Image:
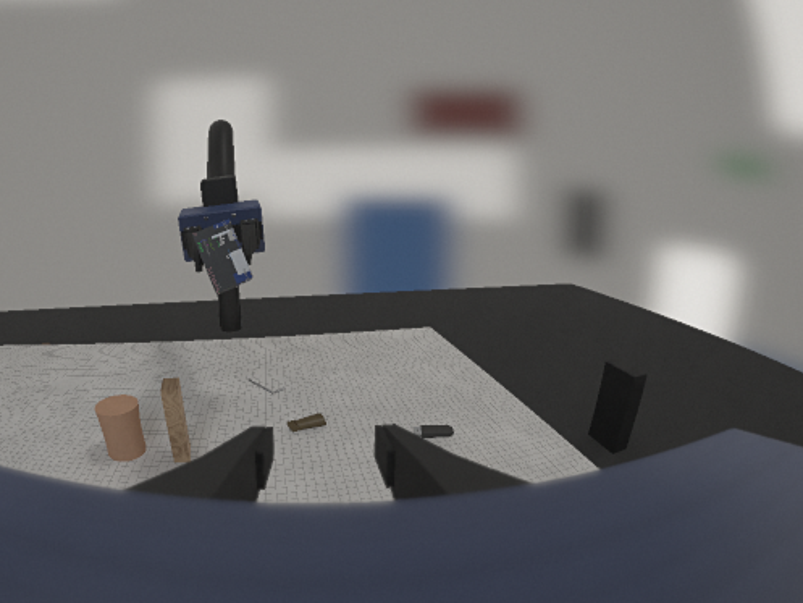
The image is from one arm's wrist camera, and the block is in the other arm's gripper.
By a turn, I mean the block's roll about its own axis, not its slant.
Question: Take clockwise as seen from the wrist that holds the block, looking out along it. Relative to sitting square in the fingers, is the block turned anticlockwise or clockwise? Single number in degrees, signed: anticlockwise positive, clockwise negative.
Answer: -15
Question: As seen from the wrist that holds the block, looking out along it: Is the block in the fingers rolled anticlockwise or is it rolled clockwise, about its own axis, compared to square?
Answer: clockwise
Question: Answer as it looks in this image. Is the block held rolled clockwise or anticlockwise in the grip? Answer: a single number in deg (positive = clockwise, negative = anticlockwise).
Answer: -15
